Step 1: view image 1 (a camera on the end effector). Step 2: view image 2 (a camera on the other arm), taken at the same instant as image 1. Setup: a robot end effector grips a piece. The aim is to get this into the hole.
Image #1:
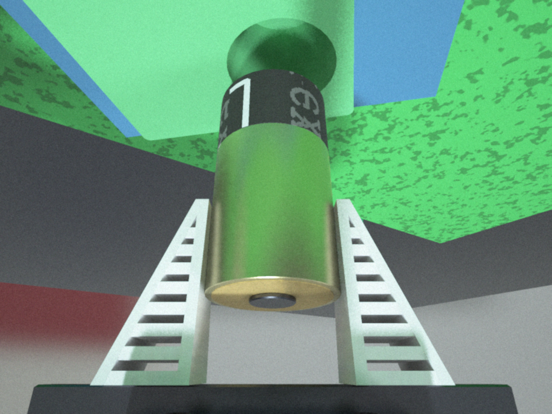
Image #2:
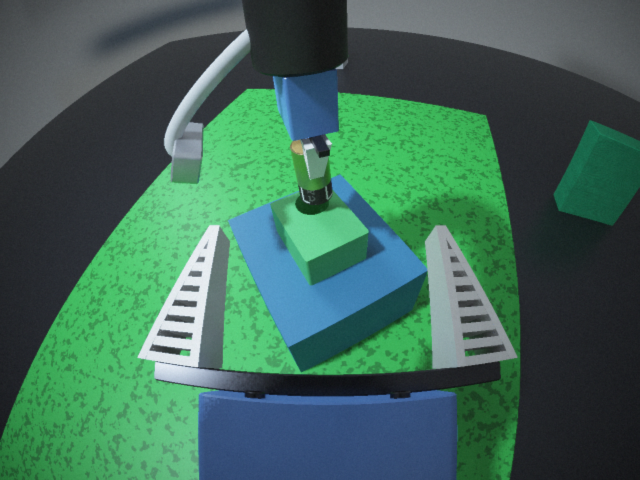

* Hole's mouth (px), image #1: (281, 67)
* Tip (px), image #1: (273, 109)
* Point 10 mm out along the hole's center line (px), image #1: (281, 90)
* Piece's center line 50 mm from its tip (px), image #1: (272, 255)
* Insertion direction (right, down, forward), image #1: [0.00, -0.91, 0.42]
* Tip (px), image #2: (316, 193)
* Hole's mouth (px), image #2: (312, 202)
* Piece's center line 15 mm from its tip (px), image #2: (314, 182)
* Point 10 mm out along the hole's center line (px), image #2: (311, 195)
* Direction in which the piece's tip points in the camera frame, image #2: [0.09, 0.63, 0.77]
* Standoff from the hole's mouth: 13 mm
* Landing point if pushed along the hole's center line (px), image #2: (317, 203)
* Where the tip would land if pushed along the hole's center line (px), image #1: (273, 78)

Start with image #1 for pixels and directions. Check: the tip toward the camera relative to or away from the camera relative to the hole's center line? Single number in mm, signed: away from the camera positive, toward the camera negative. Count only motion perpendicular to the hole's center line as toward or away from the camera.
5

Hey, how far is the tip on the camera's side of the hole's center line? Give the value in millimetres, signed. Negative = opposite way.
-5

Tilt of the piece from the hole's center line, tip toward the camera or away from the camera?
Away

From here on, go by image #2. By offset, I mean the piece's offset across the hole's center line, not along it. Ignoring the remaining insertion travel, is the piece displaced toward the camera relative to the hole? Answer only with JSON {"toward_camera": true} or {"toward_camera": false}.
{"toward_camera": true}
